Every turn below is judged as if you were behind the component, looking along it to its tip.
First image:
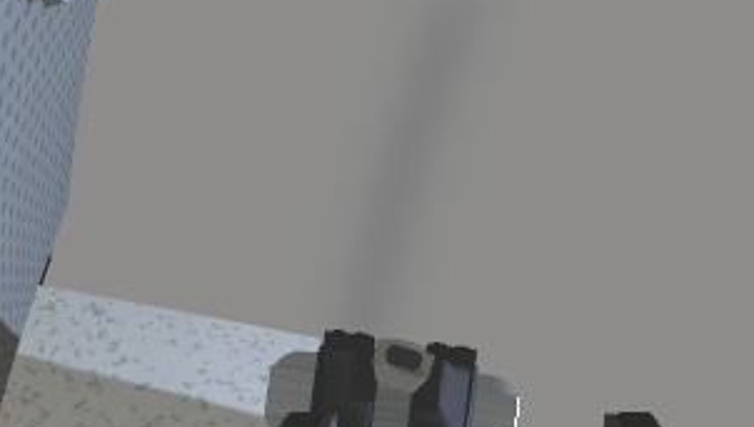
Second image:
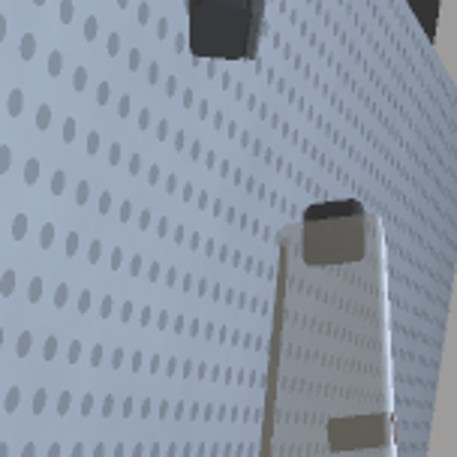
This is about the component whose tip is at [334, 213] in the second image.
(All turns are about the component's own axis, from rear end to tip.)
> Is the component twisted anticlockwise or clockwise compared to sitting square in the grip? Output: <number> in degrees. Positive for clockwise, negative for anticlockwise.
-10

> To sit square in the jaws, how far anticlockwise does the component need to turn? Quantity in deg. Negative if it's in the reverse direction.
-10
